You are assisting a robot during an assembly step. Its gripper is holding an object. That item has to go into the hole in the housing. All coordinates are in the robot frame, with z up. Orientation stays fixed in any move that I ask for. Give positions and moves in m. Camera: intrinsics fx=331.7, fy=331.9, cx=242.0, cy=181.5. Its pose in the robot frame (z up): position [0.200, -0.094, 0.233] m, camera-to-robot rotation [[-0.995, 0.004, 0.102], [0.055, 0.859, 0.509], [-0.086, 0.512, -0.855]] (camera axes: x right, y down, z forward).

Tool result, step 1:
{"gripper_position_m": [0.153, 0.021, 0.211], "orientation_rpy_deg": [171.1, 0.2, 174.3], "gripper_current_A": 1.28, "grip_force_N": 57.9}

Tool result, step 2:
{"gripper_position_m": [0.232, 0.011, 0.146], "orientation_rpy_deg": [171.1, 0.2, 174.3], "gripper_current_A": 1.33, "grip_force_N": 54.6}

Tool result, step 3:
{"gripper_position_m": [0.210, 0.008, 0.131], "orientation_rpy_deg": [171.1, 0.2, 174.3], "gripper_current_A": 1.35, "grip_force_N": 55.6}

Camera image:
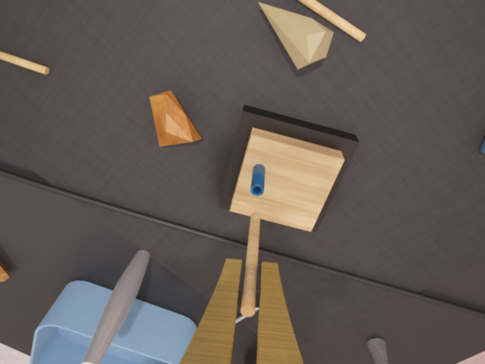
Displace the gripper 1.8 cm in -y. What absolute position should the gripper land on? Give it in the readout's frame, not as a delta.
[0.210, -0.010, 0.131]
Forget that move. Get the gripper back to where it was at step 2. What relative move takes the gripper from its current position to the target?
[0.022, 0.003, 0.015]
